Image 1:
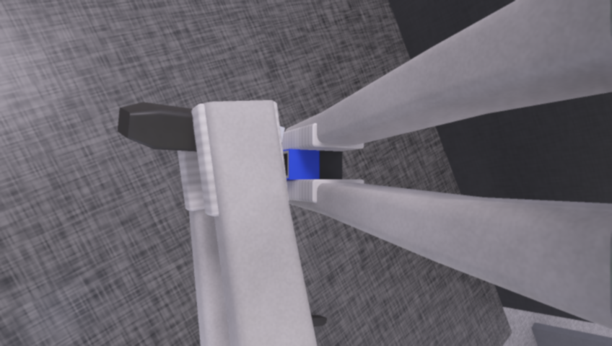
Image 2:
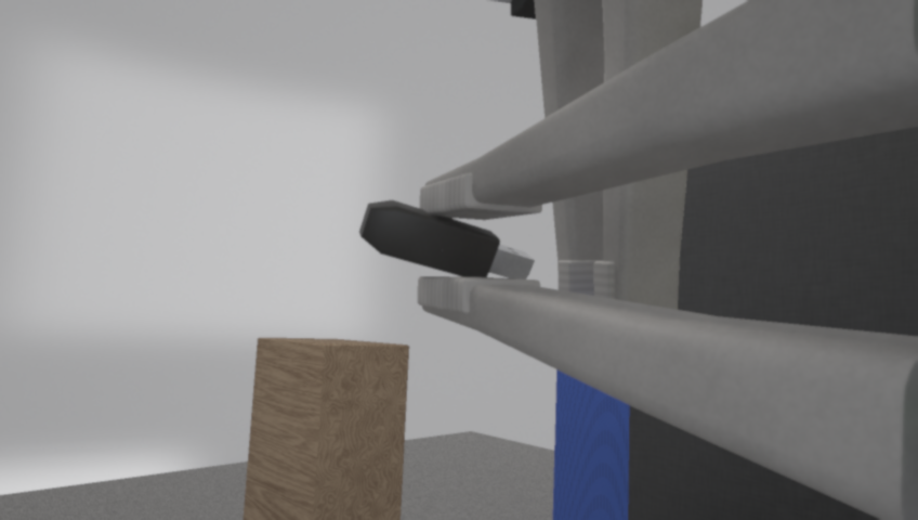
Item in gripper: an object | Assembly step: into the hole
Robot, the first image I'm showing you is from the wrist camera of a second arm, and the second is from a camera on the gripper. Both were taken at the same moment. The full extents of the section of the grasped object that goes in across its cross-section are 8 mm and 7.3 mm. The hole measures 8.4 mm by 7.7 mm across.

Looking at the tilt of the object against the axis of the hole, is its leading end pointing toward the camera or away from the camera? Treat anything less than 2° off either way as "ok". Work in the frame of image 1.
Away

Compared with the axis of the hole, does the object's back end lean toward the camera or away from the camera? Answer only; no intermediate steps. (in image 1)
Toward

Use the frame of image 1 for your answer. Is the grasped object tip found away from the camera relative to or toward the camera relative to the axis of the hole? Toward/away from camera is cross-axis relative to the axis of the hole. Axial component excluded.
Toward

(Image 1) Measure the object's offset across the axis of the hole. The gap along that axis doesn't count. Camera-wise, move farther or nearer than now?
Farther

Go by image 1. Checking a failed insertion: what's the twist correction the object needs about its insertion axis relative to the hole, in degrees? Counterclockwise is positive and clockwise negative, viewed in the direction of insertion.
18°

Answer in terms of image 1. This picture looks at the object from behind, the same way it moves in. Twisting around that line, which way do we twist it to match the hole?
Counterclockwise.

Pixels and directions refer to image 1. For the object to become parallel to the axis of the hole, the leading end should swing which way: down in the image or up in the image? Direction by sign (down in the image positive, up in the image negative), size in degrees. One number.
-1
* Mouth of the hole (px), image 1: (283, 164)
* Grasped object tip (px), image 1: (276, 137)
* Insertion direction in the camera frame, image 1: [0.87, 0.00, 0.49]
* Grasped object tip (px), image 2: (525, 267)
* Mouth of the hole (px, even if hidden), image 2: (571, 329)
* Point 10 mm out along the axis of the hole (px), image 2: (539, 330)
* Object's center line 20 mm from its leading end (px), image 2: (462, 248)
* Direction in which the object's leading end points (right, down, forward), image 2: [0.91, 0.26, 0.34]
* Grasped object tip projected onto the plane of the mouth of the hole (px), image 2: (558, 268)
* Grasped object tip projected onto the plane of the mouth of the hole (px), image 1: (304, 139)

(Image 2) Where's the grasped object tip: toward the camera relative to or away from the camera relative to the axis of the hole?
Away

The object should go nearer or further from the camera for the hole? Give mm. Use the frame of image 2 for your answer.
Nearer, 6.9 mm.
